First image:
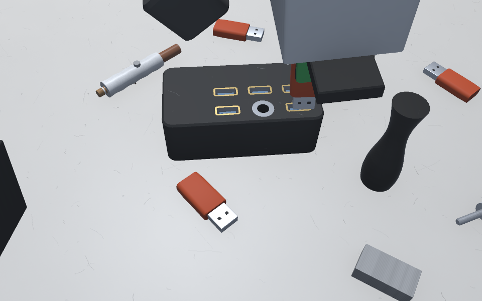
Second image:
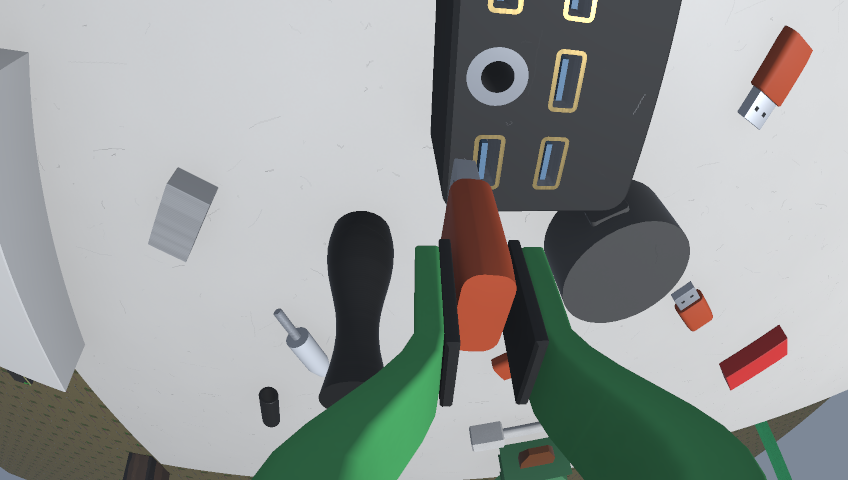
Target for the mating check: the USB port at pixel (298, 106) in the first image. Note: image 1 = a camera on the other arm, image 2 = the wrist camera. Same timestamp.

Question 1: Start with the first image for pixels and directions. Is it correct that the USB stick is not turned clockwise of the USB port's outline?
No

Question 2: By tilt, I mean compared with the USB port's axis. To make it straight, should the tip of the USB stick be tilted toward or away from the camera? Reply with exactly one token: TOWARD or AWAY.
TOWARD

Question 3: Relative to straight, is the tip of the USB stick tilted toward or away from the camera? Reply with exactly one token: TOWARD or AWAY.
AWAY

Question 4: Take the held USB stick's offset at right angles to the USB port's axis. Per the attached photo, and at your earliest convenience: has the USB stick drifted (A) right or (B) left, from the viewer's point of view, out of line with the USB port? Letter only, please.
A

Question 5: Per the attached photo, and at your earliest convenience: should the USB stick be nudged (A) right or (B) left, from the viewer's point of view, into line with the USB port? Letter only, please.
B

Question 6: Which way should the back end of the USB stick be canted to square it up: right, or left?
It should be canted right.

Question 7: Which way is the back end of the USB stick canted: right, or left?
It's canted left.

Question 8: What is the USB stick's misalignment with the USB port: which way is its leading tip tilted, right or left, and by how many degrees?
Right, 4 degrees

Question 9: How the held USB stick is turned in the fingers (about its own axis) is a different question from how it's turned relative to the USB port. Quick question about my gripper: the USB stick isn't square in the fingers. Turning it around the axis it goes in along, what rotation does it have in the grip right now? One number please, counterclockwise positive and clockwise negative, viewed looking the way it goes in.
-5°

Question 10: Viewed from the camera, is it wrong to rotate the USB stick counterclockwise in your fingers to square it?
No

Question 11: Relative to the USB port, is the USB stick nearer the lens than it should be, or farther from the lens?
Nearer
